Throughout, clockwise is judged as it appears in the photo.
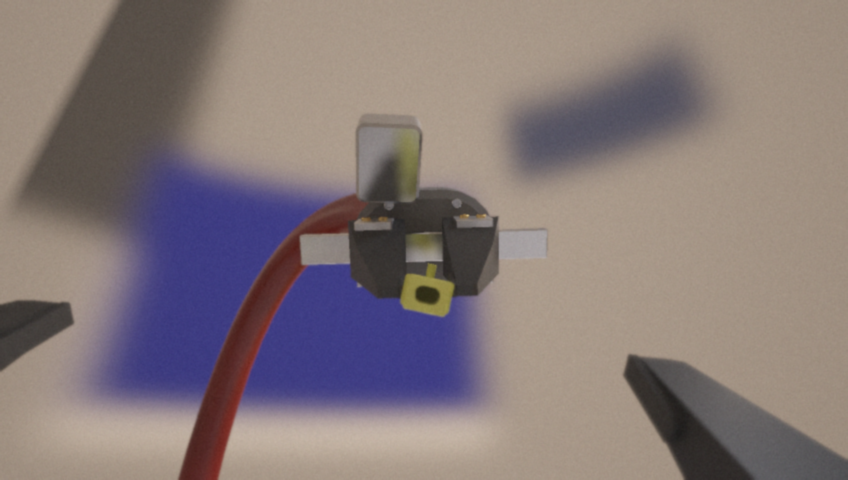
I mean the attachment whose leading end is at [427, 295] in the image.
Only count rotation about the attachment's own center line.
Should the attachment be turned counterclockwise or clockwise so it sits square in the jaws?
Counterclockwise

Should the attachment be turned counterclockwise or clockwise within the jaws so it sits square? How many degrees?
Counterclockwise, 14°
